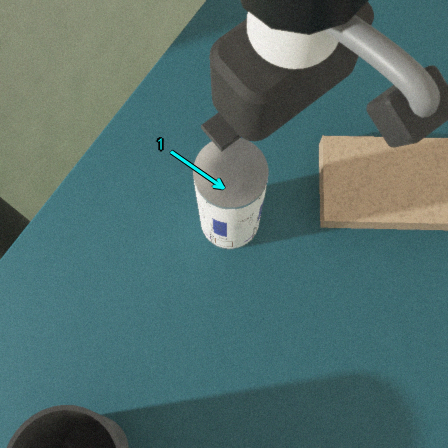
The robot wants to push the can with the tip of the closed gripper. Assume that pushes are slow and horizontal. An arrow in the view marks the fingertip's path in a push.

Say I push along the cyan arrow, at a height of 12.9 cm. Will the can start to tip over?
Yes.
